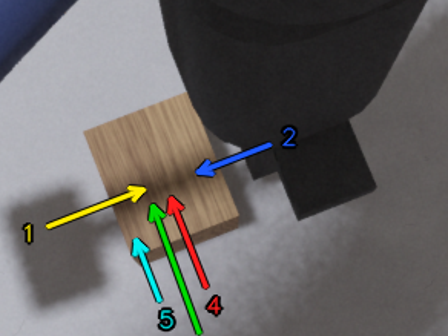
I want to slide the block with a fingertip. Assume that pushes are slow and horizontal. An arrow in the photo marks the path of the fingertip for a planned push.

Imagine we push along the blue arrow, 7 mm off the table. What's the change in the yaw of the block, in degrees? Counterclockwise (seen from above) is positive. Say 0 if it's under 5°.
0
